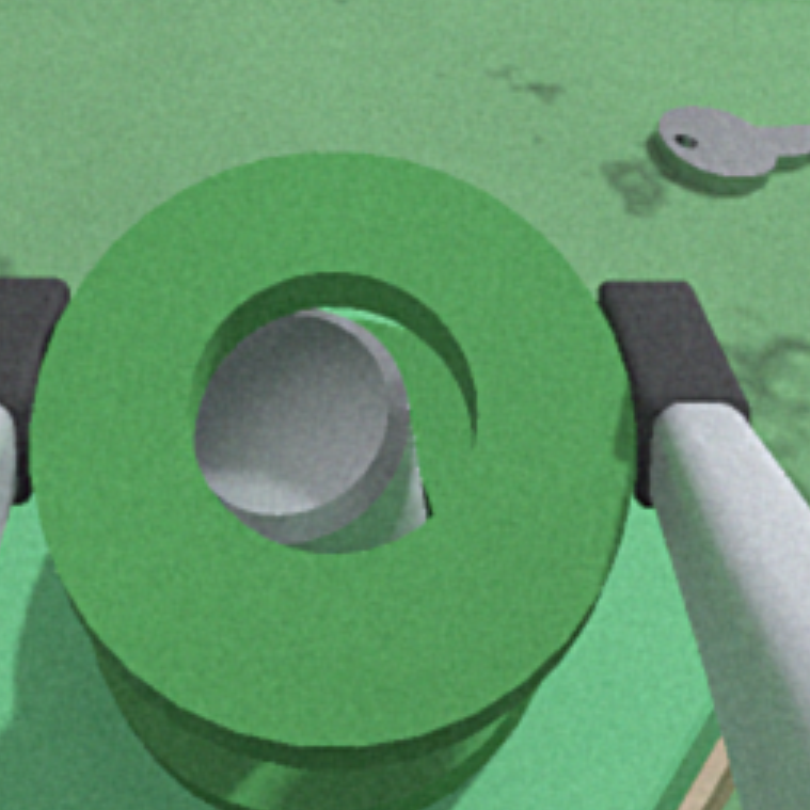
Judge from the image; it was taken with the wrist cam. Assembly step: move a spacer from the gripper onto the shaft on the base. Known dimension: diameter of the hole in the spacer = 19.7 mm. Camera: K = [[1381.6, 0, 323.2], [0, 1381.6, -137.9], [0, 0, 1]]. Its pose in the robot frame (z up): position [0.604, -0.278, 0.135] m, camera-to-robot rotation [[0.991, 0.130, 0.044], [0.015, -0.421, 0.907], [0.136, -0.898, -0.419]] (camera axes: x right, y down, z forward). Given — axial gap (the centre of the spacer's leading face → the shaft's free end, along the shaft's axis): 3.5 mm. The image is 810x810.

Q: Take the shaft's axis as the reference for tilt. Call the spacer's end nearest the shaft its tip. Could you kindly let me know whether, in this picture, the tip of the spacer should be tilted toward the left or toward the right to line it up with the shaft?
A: The tip should be tilted toward the right.
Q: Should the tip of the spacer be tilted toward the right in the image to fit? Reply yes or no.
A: yes
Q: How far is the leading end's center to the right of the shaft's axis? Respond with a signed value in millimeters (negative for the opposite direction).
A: 3
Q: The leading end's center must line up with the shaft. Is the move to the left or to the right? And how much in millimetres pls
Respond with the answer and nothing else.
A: 3 mm left
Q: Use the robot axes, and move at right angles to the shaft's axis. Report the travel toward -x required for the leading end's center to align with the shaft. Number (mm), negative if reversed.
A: 4
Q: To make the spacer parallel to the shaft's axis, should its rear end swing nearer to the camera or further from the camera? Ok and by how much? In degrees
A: 4 degrees further
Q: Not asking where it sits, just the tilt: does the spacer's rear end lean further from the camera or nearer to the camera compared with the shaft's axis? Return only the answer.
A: Nearer
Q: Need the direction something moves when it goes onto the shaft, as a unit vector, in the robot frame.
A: [0.24, 0.28, -0.93]
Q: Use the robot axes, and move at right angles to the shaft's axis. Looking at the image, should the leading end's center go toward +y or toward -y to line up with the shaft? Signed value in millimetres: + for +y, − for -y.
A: 4
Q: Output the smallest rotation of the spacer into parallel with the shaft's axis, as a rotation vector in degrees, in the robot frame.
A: [-2, -6, -2]
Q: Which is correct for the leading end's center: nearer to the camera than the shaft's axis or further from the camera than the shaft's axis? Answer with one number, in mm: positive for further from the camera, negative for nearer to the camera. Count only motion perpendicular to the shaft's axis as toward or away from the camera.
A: -5
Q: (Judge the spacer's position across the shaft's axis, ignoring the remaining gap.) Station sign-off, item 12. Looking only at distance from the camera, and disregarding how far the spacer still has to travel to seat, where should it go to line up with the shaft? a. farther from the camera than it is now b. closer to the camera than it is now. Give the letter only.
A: a
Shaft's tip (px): [284, 408]
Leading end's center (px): [332, 436]
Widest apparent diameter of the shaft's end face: 211 px
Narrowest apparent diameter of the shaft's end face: 193 px
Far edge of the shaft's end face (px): [262, 318]
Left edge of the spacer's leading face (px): [43, 511]
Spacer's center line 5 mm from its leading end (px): [332, 404]
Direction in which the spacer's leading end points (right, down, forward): [0.00, 0.73, 0.69]
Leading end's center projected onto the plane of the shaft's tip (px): [338, 459]
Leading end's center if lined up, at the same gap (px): [278, 385]
